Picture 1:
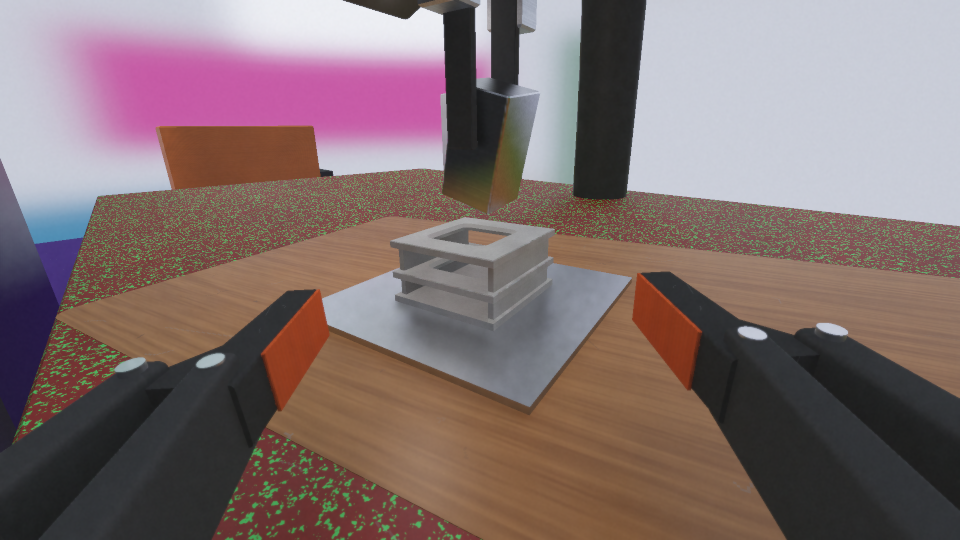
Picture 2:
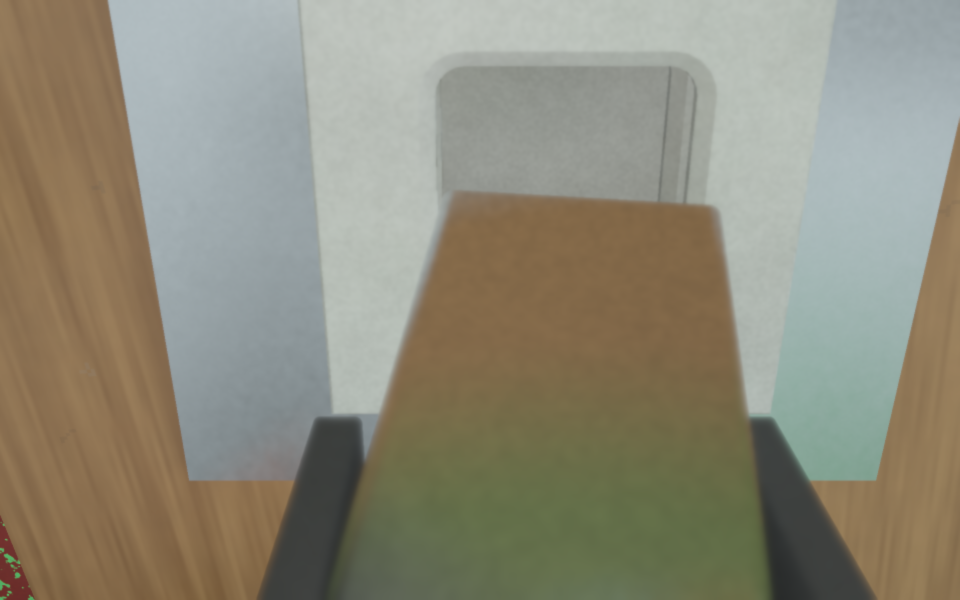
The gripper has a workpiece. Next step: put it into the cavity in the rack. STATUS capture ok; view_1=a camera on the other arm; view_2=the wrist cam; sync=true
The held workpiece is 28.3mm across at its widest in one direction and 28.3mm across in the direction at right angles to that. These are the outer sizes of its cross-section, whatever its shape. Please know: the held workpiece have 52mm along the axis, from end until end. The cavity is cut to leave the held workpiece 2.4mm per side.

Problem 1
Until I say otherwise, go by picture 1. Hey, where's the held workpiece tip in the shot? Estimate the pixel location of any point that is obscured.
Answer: (480, 196)
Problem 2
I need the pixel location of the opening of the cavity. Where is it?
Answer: (472, 233)
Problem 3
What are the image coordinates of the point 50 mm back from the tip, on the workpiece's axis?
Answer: (497, 90)
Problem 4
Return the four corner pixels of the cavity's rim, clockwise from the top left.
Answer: (427, 236), (465, 223), (515, 230), (481, 245)
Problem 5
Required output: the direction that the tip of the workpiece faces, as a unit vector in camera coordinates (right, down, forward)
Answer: [-0.14, 0.82, 0.56]
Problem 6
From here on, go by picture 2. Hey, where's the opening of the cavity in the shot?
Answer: (563, 198)
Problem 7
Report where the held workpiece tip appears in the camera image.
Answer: (573, 300)
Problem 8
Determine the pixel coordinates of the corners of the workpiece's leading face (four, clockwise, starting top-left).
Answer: (448, 191), (716, 207), (680, 394), (457, 375)
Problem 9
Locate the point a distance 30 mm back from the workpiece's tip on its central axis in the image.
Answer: (555, 527)
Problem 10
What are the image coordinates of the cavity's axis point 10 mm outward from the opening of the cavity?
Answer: (570, 223)
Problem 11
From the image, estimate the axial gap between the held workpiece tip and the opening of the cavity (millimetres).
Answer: 20.0 mm
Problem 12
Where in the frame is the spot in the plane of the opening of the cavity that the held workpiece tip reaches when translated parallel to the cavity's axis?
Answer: (558, 237)
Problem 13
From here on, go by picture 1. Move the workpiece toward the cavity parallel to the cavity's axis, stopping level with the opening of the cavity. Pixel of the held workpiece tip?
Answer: (480, 235)
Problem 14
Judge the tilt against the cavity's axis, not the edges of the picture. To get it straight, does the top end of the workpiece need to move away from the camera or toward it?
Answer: Away
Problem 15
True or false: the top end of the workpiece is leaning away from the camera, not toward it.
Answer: False
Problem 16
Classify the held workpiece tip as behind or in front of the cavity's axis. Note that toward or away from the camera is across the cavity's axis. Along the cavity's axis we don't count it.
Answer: In front
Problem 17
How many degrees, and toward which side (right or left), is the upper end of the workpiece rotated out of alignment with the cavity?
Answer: 9° to the right
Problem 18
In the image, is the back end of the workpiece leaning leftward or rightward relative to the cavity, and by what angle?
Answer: Rightward, 9°
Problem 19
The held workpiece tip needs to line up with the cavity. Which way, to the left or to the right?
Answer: Left
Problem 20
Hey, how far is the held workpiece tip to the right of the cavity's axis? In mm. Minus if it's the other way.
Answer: +4.3
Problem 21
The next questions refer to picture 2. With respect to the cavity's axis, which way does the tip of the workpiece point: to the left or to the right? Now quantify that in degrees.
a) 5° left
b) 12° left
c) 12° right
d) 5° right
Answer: c
